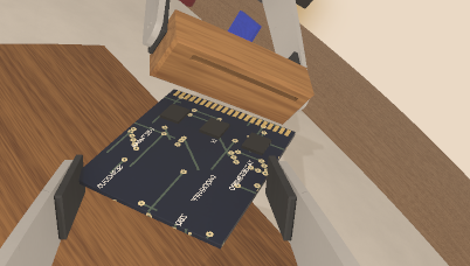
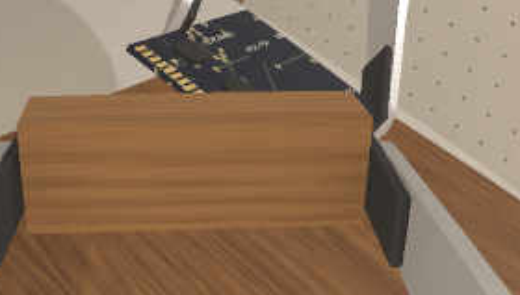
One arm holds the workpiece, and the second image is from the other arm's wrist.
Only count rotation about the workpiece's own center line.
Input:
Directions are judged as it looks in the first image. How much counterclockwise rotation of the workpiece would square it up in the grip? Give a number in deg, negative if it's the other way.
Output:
3
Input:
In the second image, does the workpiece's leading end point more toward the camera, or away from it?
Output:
Toward
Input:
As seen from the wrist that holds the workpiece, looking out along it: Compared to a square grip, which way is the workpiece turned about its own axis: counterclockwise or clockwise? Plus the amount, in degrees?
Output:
3 degrees clockwise
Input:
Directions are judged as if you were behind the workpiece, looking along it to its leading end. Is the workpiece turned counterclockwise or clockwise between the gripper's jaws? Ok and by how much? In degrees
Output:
3 degrees clockwise
